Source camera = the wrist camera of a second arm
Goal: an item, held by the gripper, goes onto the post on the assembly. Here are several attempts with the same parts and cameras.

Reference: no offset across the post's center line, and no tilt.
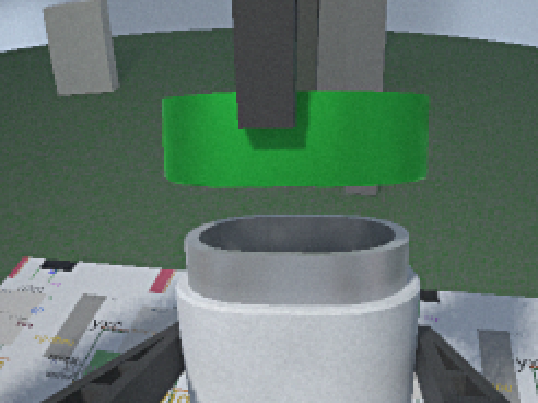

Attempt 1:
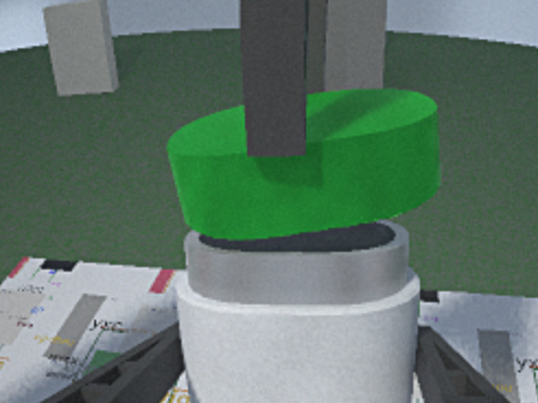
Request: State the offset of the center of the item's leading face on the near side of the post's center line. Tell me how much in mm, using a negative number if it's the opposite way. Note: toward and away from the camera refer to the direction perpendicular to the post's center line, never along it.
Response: -0.6
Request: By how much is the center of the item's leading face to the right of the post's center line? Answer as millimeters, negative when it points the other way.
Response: 2.6
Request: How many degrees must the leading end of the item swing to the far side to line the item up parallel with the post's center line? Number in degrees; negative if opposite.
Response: -12
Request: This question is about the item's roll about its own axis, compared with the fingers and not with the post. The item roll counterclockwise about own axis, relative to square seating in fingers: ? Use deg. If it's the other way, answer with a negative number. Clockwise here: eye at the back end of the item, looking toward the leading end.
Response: 6
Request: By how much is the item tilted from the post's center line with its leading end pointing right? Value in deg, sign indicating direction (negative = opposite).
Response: 8
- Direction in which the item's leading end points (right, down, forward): [0.11, 0.85, 0.51]

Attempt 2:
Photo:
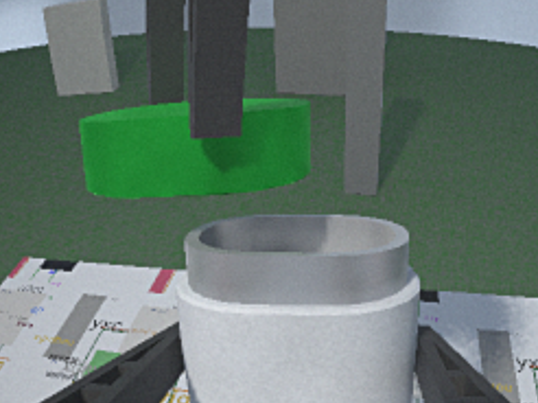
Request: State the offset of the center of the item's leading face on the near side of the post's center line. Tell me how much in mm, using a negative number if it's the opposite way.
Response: -14.2
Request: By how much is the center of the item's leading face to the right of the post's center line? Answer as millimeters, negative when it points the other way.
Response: -18.4
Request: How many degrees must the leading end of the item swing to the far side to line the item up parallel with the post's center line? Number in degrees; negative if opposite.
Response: -5
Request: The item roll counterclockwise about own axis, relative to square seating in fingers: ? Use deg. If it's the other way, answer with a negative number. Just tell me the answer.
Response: -30
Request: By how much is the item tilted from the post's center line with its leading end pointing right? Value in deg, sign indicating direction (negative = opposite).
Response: 1
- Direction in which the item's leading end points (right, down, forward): [0.00, 0.92, 0.39]

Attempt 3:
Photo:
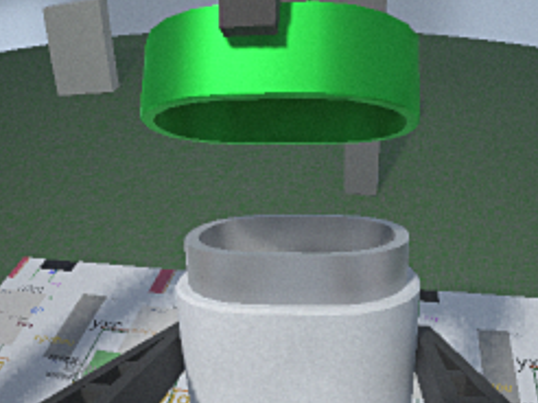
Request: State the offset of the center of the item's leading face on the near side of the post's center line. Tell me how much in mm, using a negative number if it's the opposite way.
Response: 4.6
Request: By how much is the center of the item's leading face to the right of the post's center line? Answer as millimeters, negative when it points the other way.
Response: -2.7
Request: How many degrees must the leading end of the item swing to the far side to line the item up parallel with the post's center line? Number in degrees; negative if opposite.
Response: 15
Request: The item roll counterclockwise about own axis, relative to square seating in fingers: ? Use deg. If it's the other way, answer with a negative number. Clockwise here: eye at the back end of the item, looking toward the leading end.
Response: 2
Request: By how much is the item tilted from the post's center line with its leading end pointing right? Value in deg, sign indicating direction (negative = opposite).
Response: -2
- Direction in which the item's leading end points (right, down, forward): [-0.01, 1.00, 0.06]

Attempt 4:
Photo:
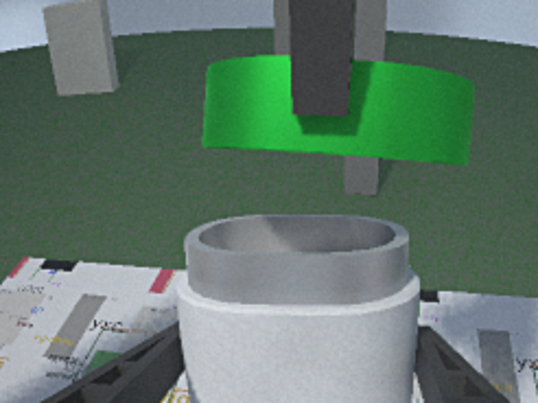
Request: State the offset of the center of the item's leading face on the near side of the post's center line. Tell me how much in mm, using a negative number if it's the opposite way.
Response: 0.8
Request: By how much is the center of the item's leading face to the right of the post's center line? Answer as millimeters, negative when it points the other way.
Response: 6.8
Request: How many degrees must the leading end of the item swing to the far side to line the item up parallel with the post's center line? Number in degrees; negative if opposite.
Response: 5
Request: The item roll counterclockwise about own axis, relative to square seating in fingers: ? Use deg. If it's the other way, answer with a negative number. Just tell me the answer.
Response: 0
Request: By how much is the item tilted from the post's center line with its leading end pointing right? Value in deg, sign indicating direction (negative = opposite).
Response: -4
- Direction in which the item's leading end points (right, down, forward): [-0.07, 0.97, 0.23]

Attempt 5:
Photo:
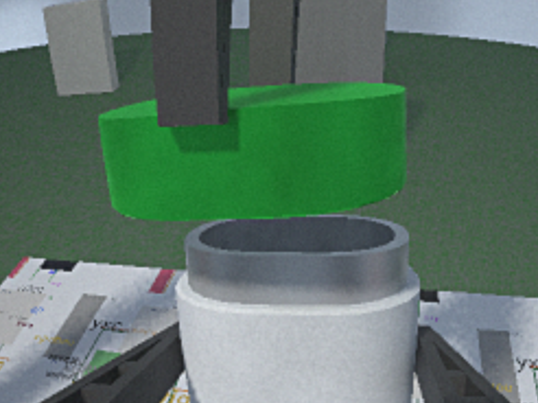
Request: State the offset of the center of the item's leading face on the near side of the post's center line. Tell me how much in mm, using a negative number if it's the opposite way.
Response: 10.9
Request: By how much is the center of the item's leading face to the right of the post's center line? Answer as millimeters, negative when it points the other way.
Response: -6.4
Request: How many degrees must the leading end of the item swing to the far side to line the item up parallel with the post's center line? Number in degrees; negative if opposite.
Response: -6
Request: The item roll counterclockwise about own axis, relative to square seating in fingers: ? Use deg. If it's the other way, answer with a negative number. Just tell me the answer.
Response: 0
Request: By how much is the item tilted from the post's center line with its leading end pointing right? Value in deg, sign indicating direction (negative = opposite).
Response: 4
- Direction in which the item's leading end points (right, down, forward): [0.04, 0.91, 0.42]

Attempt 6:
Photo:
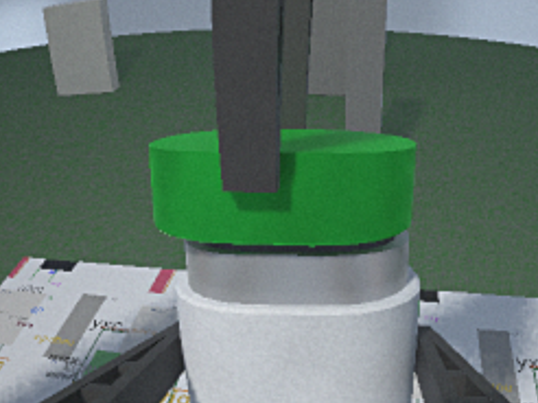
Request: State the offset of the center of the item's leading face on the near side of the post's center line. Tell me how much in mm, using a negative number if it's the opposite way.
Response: 0.2
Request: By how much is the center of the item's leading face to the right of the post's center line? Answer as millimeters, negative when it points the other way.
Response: -2.5
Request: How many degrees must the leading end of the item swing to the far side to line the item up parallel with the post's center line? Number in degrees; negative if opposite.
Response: -3
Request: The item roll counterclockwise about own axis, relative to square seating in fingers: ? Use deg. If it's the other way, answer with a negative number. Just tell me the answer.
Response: 0
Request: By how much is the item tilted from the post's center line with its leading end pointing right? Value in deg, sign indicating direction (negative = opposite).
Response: -1
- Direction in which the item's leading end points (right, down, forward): [-0.03, 0.93, 0.36]

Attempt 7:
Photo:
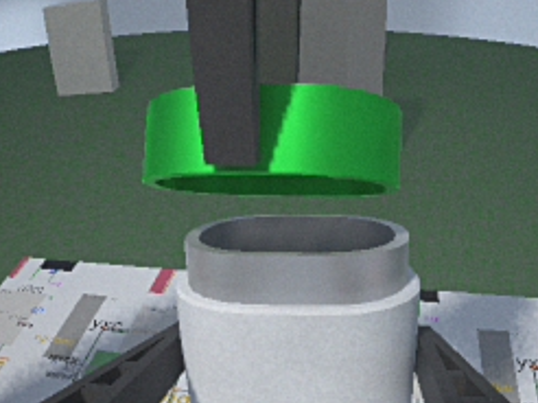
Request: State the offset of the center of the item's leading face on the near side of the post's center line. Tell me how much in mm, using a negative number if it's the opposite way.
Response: -0.8
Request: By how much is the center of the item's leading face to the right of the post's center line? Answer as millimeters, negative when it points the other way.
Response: -4.6
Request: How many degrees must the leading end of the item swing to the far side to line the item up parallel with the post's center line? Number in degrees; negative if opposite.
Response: 15
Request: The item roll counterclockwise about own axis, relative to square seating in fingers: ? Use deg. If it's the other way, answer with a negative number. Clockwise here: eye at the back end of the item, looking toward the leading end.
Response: 0
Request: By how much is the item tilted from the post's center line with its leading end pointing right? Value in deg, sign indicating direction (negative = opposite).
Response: -3
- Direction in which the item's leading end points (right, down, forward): [-0.03, 1.00, 0.06]
